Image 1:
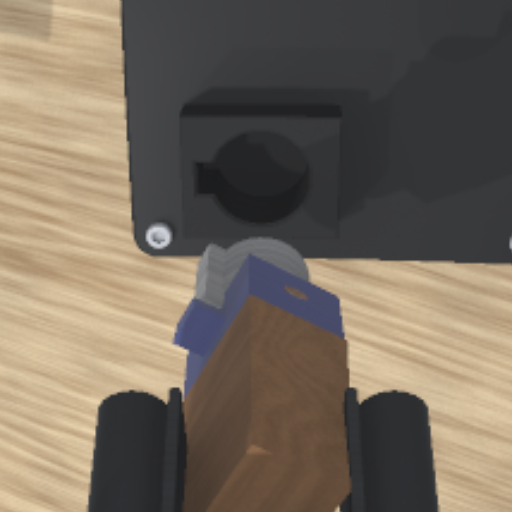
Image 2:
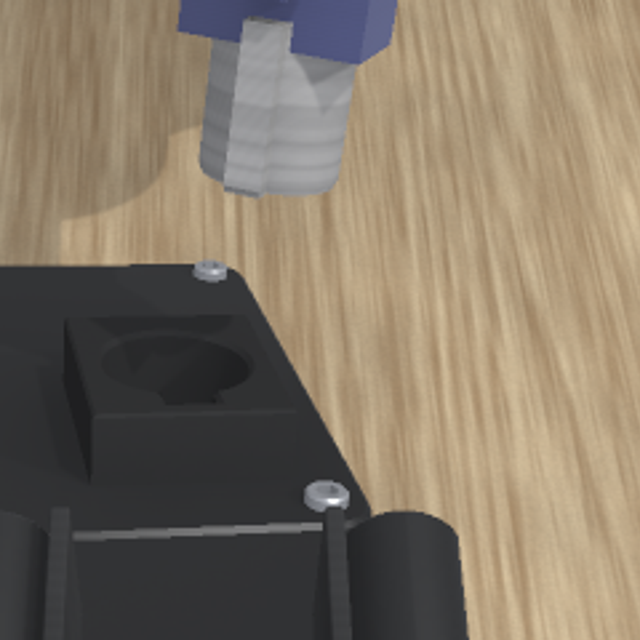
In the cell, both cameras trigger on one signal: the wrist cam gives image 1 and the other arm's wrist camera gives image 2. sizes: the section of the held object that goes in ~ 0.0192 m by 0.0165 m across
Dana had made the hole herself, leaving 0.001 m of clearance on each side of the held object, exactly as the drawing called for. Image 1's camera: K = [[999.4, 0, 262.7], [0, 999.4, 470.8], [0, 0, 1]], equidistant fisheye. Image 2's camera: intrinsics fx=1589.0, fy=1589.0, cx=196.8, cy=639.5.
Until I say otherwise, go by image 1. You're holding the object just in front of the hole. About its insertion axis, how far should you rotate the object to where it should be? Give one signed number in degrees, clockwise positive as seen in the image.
-29°
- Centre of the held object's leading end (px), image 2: (267,176)
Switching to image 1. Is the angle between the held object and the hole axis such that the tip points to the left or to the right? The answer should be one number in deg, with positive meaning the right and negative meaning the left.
-2
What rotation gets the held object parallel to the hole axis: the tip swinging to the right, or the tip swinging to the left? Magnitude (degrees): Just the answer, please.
Right, 2 degrees
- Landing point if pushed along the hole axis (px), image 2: (252,357)
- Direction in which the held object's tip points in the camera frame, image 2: [-0.12, 0.85, 0.51]
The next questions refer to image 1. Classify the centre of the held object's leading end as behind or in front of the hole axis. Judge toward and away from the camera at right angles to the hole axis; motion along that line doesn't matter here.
Behind
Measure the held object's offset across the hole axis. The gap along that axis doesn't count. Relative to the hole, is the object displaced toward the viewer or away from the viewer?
Away from the viewer
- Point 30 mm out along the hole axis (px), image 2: (188,115)
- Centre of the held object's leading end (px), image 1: (260,278)
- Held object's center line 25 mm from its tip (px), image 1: (262,359)
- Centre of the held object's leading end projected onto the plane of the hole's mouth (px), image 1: (264,228)
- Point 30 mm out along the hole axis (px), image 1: (255,241)
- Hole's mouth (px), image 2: (175,360)
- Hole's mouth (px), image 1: (260,179)
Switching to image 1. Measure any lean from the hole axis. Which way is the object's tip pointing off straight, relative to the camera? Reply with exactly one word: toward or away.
toward
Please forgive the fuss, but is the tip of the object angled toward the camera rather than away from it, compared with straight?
Yes
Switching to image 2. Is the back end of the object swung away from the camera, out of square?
Yes
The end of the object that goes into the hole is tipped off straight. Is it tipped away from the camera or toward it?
toward
